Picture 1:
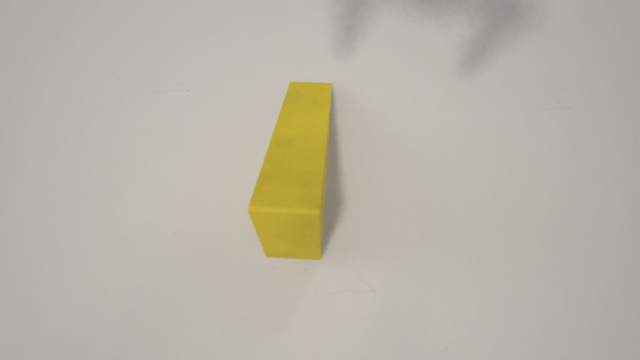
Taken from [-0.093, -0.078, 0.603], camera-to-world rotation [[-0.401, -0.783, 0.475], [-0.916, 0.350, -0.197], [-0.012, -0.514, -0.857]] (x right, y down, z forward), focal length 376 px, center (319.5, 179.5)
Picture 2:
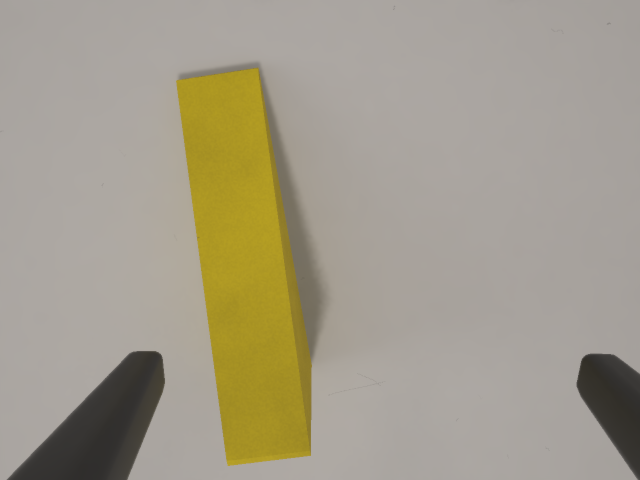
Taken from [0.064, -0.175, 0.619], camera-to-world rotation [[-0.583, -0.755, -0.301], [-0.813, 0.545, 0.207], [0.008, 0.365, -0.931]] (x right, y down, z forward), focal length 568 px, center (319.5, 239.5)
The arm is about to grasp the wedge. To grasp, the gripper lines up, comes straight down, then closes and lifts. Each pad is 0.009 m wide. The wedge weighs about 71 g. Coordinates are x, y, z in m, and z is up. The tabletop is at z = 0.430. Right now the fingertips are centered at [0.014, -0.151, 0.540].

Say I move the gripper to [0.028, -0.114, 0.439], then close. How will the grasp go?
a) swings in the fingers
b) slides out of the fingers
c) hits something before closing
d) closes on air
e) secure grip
e

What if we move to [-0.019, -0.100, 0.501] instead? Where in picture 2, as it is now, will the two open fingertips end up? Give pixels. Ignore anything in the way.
[139, 465] and [398, 466]

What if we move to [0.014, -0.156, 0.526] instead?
[200, 316] and [570, 319]

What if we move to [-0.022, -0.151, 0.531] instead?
[293, 467] and [639, 469]

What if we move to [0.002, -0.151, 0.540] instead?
[208, 416] and [608, 418]

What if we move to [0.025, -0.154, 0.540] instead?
[130, 312] and [564, 315]

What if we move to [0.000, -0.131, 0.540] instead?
[130, 477] and [511, 478]
